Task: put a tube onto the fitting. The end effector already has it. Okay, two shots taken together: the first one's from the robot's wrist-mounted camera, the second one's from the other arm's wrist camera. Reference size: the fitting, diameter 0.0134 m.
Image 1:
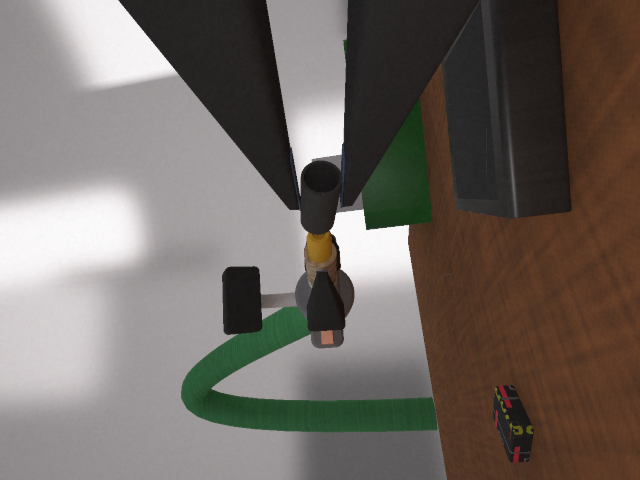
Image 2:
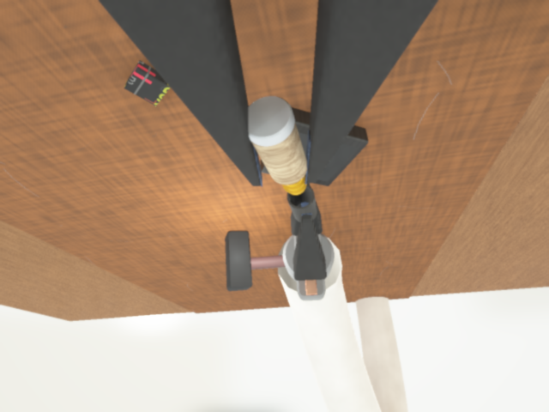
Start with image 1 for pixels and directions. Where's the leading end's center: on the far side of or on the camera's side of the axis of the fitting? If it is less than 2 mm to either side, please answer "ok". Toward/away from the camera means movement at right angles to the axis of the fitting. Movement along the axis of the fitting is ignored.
ok
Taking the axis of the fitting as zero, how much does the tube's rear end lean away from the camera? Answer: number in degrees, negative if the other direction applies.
-4
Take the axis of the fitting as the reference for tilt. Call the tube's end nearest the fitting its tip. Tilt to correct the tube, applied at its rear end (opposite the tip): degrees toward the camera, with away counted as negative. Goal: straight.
-4°
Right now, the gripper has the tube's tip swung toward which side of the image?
Left
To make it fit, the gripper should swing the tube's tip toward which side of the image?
Right
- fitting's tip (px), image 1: [318, 233]
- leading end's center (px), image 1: [317, 219]
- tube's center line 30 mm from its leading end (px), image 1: [320, 184]
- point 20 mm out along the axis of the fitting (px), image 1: [316, 212]
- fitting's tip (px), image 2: [296, 185]
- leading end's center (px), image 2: [300, 195]
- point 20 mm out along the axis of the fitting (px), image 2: [302, 199]
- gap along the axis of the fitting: 14.0 mm
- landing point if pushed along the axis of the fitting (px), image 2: [296, 185]
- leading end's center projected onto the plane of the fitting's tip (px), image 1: [318, 233]
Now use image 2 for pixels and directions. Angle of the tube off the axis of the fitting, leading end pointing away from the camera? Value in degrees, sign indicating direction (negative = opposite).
-6
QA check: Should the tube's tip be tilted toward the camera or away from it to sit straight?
The tip should be tilted 6° away from the camera.
